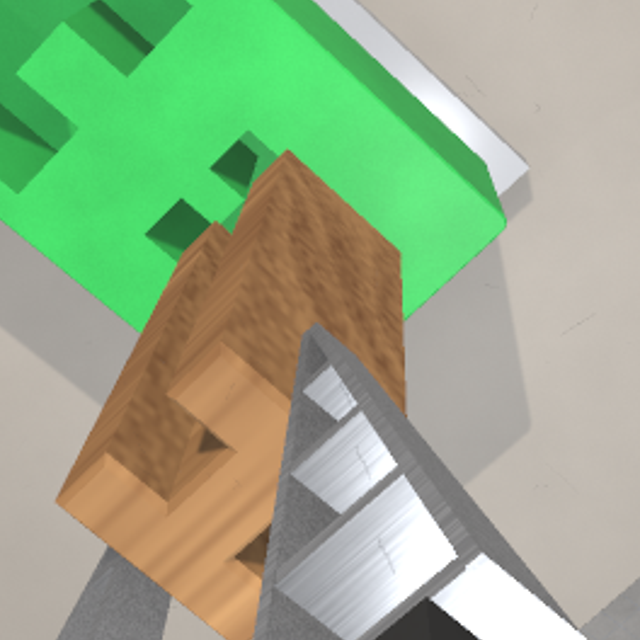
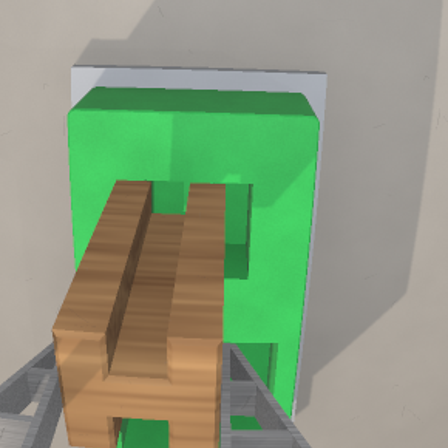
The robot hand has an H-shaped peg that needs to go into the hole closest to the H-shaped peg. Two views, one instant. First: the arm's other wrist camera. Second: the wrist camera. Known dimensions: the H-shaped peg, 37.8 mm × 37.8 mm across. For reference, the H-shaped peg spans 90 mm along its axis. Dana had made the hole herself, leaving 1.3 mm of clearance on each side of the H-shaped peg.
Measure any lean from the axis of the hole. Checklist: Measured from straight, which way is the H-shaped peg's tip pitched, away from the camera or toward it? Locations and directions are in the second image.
The tip is pitched 2.1° toward the camera.
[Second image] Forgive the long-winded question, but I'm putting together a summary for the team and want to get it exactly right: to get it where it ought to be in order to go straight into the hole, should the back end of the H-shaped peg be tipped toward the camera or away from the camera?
Toward
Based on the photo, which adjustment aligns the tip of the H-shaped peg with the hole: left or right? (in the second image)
Right
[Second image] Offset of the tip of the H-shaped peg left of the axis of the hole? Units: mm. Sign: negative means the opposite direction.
10
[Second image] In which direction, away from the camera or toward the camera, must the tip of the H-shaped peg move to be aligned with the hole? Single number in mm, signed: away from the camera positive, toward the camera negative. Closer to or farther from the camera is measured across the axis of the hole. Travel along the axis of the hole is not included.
6
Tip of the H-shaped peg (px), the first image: (291, 250)
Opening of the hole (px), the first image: (253, 233)
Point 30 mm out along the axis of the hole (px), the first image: (237, 289)
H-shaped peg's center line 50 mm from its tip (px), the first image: (265, 360)
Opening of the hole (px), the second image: (197, 231)
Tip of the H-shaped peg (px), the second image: (170, 229)
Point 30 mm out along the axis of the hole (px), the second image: (193, 269)
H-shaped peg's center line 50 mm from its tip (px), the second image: (156, 307)
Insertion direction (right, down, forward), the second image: [0.01, -0.26, 0.97]
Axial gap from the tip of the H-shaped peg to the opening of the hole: 14 mm
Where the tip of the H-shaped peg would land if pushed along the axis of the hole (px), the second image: (173, 214)
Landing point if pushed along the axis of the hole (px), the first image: (295, 227)
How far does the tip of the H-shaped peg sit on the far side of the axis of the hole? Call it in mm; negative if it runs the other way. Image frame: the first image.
-4
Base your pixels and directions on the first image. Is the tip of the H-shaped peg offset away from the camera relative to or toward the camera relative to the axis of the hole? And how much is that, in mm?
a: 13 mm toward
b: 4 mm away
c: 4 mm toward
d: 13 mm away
c
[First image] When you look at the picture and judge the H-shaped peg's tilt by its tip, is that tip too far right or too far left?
The tip is too far right.
